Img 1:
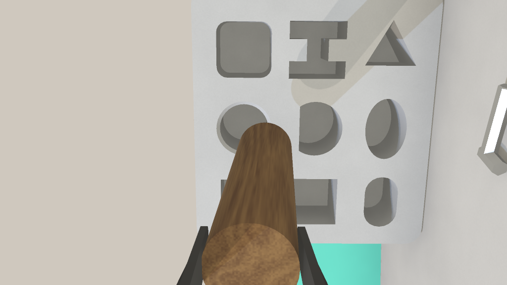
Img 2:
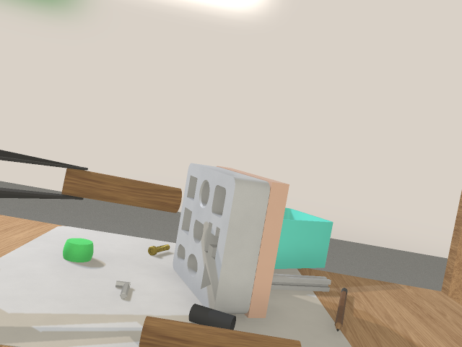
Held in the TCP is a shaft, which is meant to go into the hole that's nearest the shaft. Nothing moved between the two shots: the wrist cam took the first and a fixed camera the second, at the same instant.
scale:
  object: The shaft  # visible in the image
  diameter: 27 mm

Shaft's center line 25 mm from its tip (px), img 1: (263, 163)
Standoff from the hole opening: 27 mm
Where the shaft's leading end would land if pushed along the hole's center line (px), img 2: (201, 203)
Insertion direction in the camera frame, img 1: [0.00, -0.23, 0.97]

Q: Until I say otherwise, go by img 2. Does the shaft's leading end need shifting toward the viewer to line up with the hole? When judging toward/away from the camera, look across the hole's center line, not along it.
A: Yes
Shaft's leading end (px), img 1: (265, 148)
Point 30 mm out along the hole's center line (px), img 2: (178, 190)
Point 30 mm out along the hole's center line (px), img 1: (242, 141)

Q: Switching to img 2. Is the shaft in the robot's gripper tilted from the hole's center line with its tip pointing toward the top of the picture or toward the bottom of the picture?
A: Down

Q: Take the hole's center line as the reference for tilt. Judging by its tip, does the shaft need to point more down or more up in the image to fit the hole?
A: up
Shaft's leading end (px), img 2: (177, 200)
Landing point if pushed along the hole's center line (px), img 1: (264, 136)
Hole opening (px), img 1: (244, 128)
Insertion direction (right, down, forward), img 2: [0.91, 0.13, 0.40]

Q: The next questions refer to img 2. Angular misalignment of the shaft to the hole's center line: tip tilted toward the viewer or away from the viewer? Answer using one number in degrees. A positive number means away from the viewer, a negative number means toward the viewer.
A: -2
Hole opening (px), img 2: (204, 193)

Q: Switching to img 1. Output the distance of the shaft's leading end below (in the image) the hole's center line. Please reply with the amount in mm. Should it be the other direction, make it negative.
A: +4

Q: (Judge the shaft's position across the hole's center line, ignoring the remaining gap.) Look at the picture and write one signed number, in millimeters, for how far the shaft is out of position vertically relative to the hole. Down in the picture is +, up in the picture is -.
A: +4 mm
